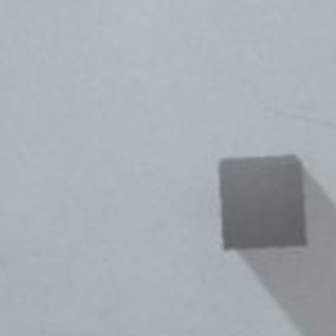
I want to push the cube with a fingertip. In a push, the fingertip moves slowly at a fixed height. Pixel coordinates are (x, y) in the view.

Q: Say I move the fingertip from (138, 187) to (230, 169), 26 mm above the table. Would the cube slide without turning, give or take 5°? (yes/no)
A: no
